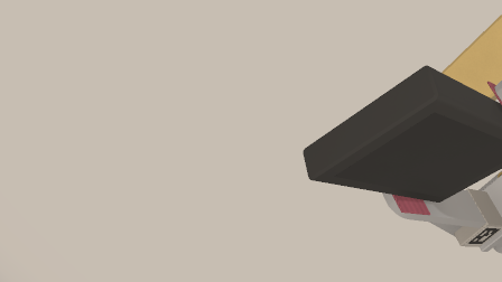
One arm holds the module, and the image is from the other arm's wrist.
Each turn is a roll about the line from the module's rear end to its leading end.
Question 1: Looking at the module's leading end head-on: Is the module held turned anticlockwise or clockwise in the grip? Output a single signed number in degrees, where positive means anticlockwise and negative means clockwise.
-11.7
